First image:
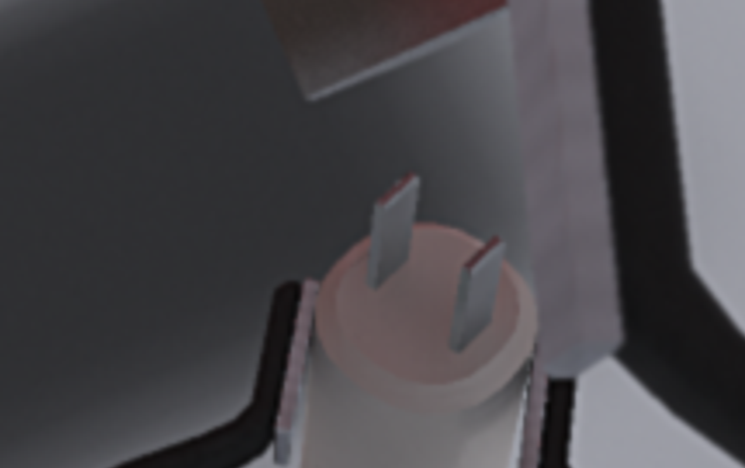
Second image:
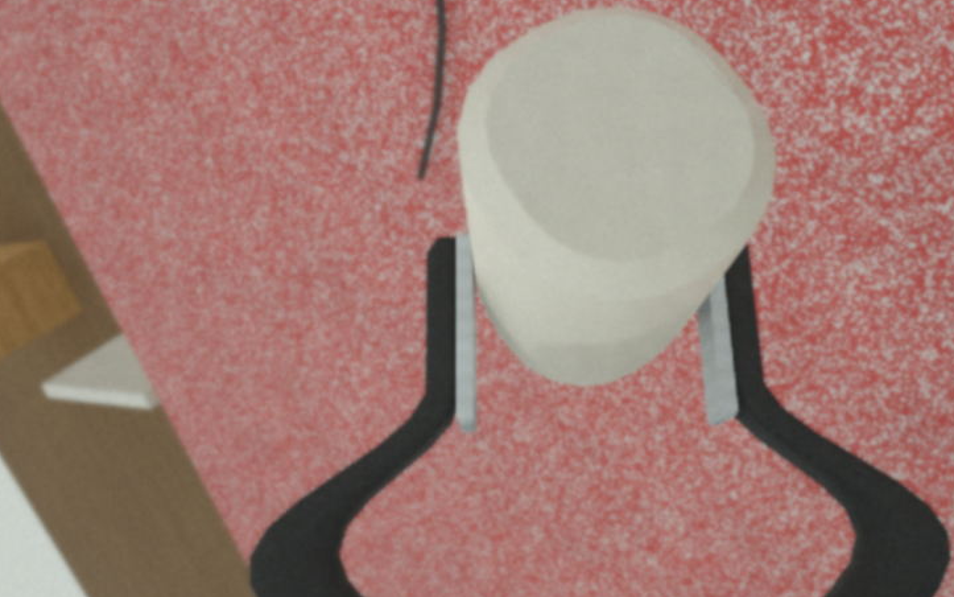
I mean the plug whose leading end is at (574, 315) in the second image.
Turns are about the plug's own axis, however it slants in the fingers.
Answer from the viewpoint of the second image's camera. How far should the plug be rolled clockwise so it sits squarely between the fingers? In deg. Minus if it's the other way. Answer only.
32
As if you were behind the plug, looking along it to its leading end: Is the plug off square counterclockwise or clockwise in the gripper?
Counterclockwise
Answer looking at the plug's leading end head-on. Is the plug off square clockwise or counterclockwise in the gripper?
Clockwise
